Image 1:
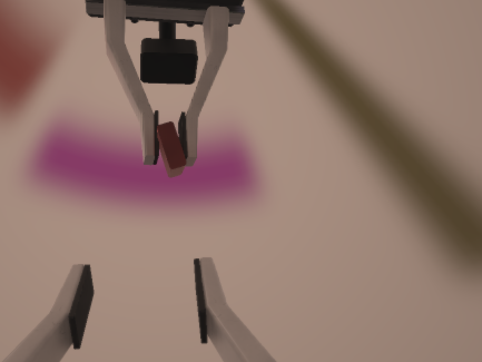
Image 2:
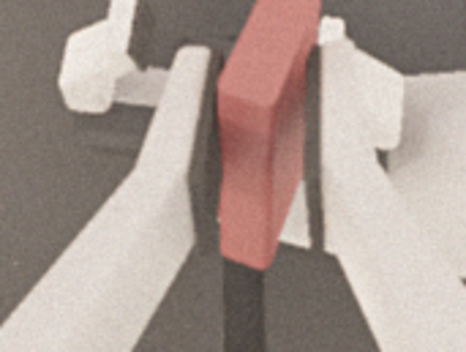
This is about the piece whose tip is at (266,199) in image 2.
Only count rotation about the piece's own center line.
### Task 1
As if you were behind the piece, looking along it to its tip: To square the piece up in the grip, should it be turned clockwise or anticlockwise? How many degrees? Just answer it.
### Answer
anticlockwise, 18 degrees

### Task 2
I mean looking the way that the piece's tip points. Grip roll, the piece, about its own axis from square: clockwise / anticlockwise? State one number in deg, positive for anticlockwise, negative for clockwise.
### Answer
-18

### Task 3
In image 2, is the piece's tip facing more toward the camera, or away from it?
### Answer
away

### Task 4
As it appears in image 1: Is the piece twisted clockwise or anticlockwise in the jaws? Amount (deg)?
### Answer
anticlockwise, 18 degrees
